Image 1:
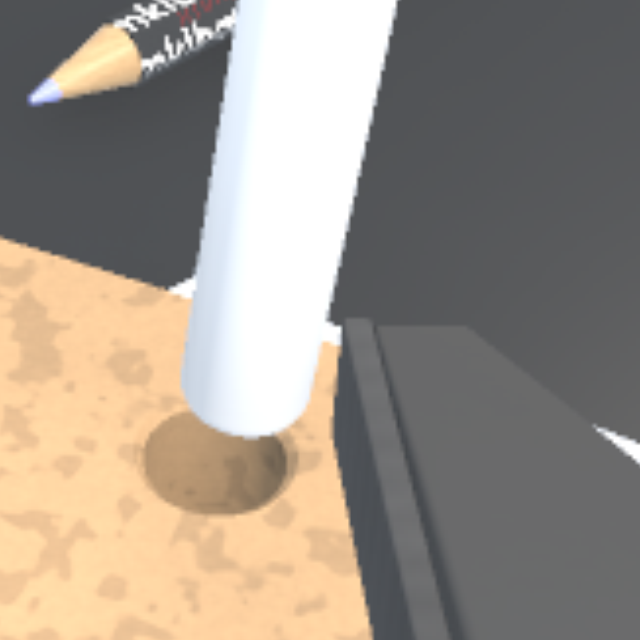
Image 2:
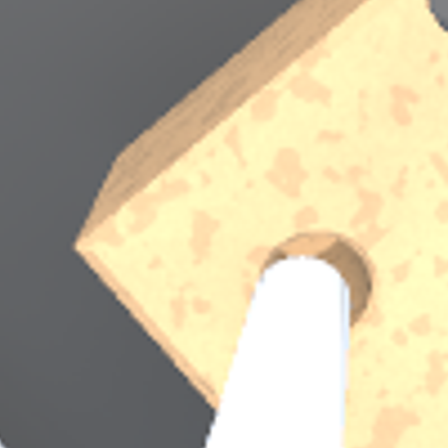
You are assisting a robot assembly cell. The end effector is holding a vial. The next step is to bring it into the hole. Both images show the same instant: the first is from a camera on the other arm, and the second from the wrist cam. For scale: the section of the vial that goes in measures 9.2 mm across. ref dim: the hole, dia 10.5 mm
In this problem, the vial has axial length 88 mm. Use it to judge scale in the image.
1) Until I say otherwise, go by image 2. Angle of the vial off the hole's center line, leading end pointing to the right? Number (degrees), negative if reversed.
+5
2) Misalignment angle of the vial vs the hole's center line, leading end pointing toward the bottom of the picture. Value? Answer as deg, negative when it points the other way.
0
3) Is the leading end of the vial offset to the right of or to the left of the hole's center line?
left
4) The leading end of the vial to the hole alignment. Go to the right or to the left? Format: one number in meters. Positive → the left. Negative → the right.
-0.002
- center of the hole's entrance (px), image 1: (215, 452)
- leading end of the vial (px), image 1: (242, 395)
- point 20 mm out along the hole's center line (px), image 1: (232, 246)
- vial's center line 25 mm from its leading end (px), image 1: (297, 106)
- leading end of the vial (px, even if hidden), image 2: (301, 302)
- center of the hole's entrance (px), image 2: (318, 290)
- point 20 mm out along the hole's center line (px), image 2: (328, 346)
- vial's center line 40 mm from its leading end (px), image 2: (277, 441)
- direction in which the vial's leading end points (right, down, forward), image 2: [0.08, -0.36, 0.93]
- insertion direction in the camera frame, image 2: [0.00, -0.36, 0.93]
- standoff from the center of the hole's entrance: 0.005 m
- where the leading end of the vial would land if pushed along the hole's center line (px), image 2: (299, 288)
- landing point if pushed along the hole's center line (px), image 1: (238, 446)
